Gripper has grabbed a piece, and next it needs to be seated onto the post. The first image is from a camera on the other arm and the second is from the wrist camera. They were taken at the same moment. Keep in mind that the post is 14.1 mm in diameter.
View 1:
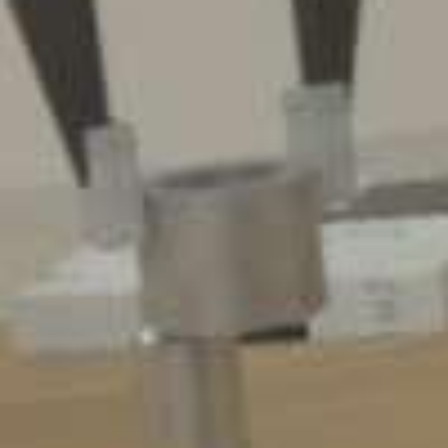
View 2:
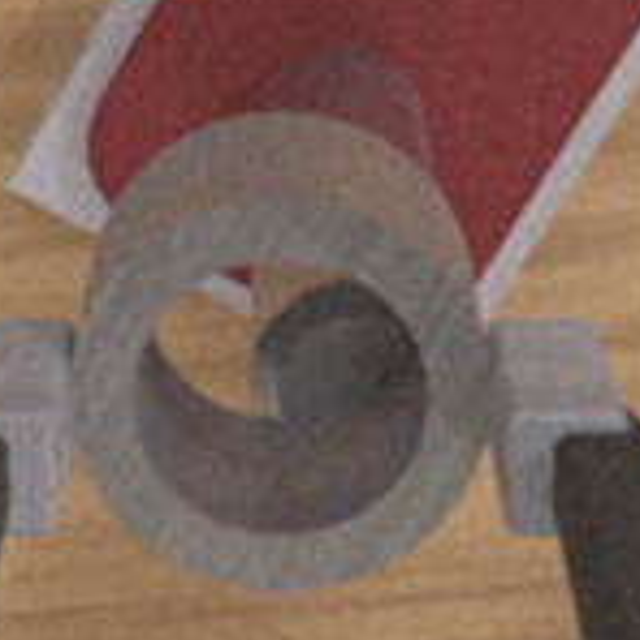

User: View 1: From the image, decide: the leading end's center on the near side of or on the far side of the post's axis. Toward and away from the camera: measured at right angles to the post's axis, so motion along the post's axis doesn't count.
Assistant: Near side
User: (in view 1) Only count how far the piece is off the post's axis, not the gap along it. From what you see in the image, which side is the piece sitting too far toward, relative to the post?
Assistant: The right
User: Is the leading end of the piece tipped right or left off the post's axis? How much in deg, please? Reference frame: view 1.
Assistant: 0°
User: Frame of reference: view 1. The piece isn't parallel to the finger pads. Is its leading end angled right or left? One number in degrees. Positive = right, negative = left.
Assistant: 0
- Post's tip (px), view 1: (181, 315)
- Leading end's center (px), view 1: (237, 313)
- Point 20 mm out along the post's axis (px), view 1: (161, 164)
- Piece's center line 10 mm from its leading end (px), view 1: (228, 237)
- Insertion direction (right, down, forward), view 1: [0.14, 0.98, 0.14]
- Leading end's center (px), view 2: (281, 294)
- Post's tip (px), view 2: (360, 392)
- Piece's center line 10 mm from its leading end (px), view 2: (281, 350)
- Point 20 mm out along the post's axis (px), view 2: (369, 522)
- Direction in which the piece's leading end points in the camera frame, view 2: [0.00, -0.33, 0.95]
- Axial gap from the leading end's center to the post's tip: 0.000 m
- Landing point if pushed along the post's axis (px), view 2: (281, 293)
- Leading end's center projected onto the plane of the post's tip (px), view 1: (237, 315)
